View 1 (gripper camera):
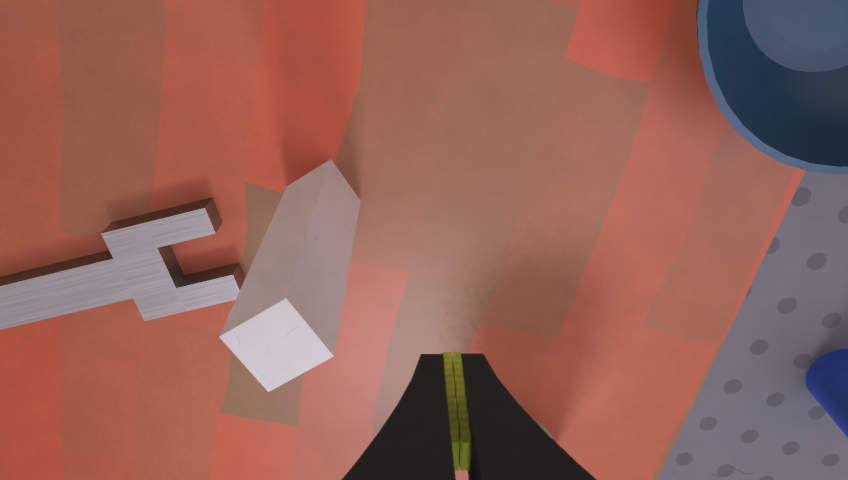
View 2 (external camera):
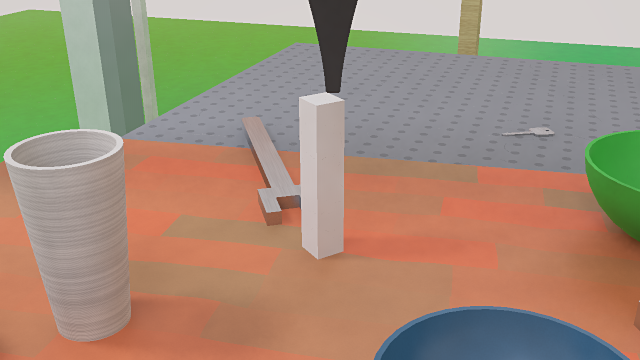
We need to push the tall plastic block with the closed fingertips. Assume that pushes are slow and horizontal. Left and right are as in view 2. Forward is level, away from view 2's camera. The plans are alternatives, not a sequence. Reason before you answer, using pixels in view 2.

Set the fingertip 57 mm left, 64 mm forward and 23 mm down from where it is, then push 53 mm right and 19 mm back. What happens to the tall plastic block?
Center of mass: (322, 177)
Path: (248, 97) to (326, 105)
The push is 108 mm up, and the edge of the base is 15 mm past the center of mass.
Tipping takes table friction over about 0.1, and most tables have more.
Answer: It starts to tip over.

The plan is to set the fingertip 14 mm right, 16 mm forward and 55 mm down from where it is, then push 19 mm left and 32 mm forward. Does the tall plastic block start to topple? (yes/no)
Center of mass: (322, 177)
Path: (354, 167) to (323, 149)
The push is 76 mm up, and the edge of the base is 11 mm past the center of mass.
Tipping takes table friction over about 0.1, and most tables have more.
Answer: yes

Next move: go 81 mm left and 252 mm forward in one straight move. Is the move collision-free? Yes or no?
Path of the gripper's tip: (333, 89) to (240, 14)
Height above the table: 132 mm to 132 mm
Nothing is in the way.
Answer: Yes
